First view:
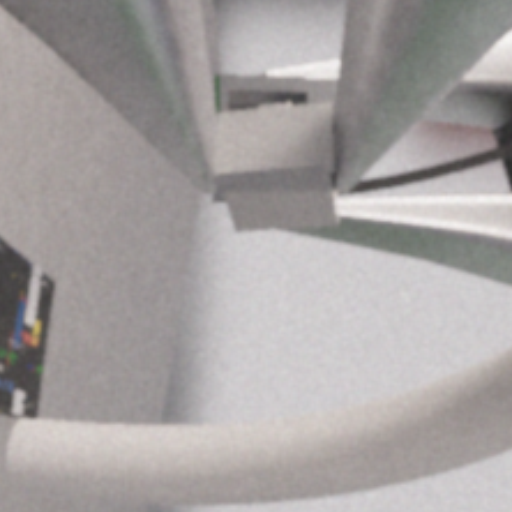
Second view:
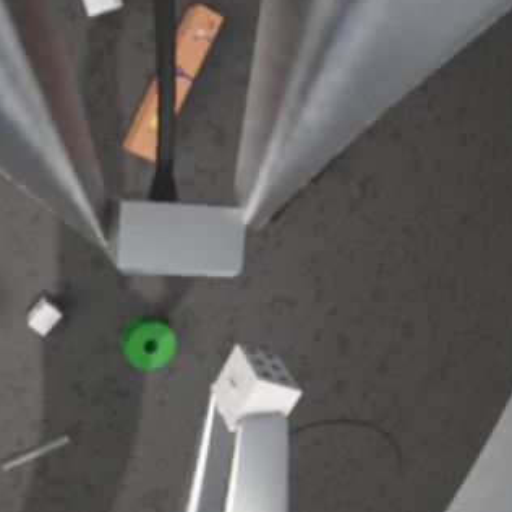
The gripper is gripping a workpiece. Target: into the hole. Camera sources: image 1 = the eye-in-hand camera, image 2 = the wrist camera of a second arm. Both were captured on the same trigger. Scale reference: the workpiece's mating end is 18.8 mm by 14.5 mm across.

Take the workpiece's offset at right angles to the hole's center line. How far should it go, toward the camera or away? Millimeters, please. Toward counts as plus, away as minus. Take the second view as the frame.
+9.5 mm
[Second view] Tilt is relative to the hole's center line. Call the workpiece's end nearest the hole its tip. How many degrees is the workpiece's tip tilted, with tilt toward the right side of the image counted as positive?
21°
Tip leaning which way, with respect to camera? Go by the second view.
Toward the camera.
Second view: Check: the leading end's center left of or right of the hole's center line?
Right
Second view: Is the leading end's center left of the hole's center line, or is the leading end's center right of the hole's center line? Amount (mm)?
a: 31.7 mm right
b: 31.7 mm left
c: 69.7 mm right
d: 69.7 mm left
a
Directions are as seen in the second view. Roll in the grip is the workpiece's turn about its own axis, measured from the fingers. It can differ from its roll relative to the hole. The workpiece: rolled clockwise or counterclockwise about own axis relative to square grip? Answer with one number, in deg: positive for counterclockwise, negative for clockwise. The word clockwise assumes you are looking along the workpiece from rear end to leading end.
-2
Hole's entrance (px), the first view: (268, 117)
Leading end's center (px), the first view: (287, 199)
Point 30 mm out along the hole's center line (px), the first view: (279, 46)
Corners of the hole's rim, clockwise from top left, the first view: (228, 89), (308, 92), (309, 146), (227, 143)
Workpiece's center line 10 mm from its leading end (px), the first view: (279, 163)
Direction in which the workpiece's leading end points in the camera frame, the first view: [0.16, 0.51, 0.85]
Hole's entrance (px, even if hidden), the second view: (158, 263)
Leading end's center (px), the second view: (268, 366)
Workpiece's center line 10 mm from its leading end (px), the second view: (252, 395)
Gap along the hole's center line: 27.6 mm
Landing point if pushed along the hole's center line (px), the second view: (280, 269)
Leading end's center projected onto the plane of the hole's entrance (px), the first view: (275, 248)
